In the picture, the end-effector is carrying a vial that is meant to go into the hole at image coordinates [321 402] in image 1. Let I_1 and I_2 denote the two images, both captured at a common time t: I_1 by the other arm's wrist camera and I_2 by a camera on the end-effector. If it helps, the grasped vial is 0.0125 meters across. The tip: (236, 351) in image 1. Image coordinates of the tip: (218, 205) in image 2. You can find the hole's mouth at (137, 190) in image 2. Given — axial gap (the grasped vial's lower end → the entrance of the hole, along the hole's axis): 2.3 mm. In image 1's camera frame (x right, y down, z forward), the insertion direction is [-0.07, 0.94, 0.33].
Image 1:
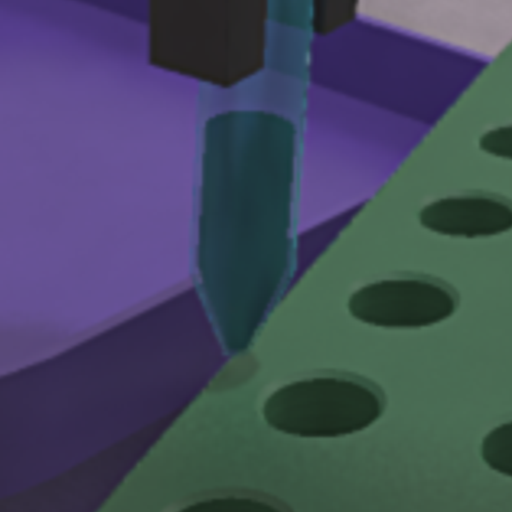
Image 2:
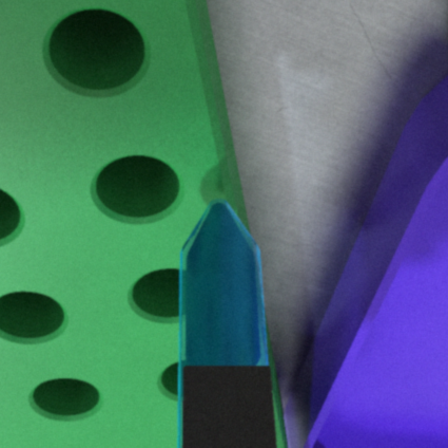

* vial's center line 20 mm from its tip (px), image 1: (245, 203)
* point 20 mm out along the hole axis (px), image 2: (138, 282)
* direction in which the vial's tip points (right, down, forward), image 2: [0.00, -0.70, 0.72]
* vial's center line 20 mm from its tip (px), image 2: (221, 300)
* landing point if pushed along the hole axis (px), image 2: (217, 195)
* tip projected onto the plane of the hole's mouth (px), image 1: (236, 367)
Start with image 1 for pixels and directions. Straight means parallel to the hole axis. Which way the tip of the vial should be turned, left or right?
It should be turned to the right.
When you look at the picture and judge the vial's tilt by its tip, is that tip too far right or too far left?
The tip is too far left.
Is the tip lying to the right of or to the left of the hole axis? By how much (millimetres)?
10 mm left
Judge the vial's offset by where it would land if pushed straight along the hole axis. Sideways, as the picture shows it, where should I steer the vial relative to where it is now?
Further right
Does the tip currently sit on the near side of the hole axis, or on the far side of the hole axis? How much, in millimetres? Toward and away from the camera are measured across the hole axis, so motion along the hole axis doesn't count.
9 mm to the far side
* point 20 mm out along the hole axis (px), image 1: (324, 252)
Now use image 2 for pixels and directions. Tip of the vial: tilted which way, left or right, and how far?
3° to the right
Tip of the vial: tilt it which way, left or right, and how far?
3° to the left
